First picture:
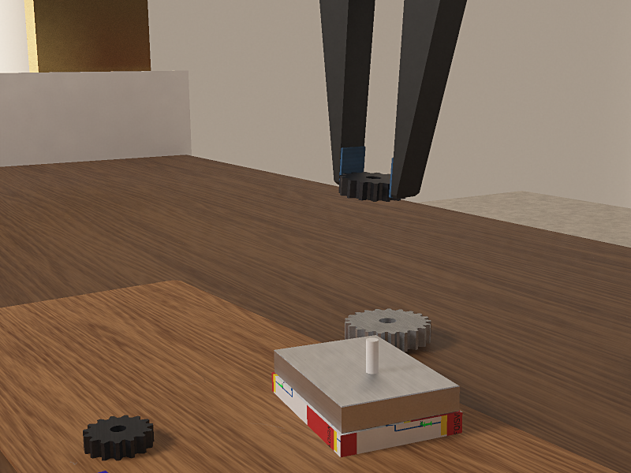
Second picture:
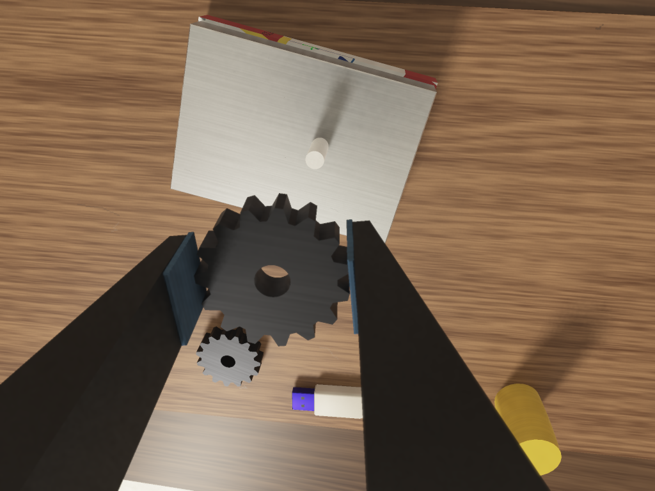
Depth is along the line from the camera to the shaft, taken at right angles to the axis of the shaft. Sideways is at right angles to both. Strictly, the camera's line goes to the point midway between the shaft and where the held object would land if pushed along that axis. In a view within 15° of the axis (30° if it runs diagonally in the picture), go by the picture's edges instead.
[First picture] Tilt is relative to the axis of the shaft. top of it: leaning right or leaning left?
right
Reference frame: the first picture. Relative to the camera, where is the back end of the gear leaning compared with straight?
Toward the camera
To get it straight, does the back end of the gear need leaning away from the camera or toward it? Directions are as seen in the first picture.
Away from the camera
